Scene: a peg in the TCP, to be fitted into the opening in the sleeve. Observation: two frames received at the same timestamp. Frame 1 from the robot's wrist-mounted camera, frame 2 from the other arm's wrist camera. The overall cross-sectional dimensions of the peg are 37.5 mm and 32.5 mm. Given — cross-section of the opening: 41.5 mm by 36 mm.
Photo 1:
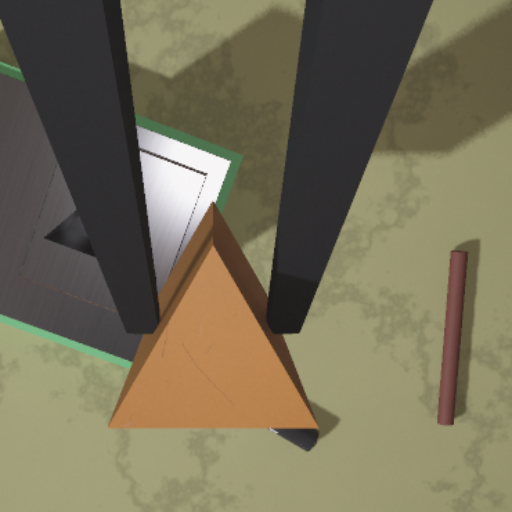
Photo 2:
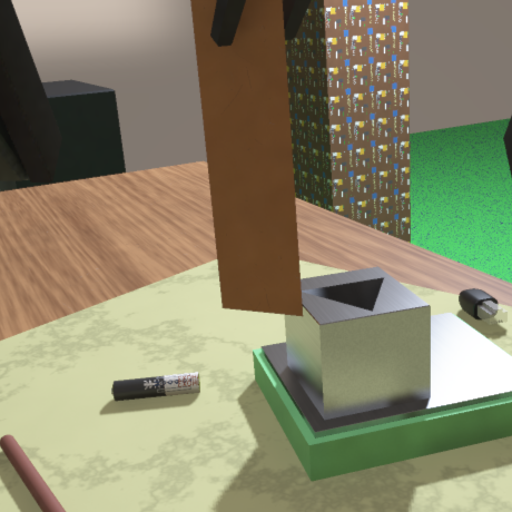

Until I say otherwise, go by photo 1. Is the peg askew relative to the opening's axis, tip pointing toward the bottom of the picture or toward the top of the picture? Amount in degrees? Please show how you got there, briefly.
Tip at [212, 263]
50 mm back along its center line: [212, 286]
If it were straight, that would be at [212, 284]
The difference has a component of 1.4 px toward the bottom of the picture
At about 3.48 px/mm, that's 1.4 / 3.48 = 0.4 mm
Its rear end leans asin(0.4 / 50) = 0° that way
So: 0°

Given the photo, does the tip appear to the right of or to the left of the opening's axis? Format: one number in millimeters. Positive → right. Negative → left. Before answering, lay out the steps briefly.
Tip at [212, 263], opening at [111, 226]
Gap along the axis ≈ 1.6 mm
Pushed straight in, it lands at [212, 262]
Its miss has a component of 100.8 px right
Scale that way ≈ 2.9 px/mm
Offset = 100.8 / 2.9 = 34.8 mm
So: 34.8

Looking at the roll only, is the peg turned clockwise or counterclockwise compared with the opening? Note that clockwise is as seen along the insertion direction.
counterclockwise

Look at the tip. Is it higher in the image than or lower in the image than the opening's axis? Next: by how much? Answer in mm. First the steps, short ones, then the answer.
Tip at [212, 263], opening at [111, 226]
Gap along the axis ≈ 1.6 mm
Pushed straight in, it lands at [212, 262]
Its miss has a component of 35.8 px toward the bottom of the picture
Scale that way ≈ 2.9 px/mm
Offset = 35.8 / 2.9 = 12.3 mm
So: 12.3 mm lower

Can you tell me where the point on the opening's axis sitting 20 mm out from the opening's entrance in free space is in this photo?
[104, 231]

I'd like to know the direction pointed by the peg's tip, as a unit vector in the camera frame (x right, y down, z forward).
[0.00, -0.20, 0.98]

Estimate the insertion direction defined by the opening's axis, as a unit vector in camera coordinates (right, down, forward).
[0.00, -0.19, 0.98]

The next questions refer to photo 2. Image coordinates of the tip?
[272, 303]

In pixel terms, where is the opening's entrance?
[351, 292]

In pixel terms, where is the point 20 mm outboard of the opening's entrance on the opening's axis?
[350, 249]

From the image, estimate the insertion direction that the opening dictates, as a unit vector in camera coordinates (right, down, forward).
[0.06, 0.94, 0.32]

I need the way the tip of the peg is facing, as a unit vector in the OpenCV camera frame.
[0.07, 0.95, 0.32]

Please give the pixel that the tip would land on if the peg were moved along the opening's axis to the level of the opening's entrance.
[272, 306]

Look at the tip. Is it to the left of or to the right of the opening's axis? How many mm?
35.1 mm left

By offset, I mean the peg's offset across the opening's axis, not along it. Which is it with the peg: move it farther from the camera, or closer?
Move it farther from the camera, 11.4 mm.
